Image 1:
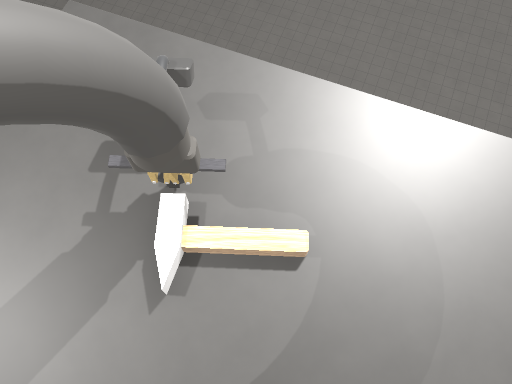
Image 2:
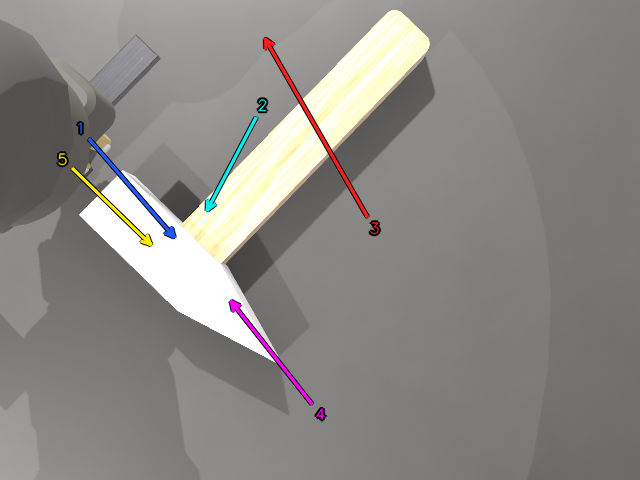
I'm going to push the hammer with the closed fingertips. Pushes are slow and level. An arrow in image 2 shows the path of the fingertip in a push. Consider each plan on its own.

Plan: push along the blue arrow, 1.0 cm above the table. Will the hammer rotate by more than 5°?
No.

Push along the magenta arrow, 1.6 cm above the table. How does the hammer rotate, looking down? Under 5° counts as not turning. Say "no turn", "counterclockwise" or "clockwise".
no turn
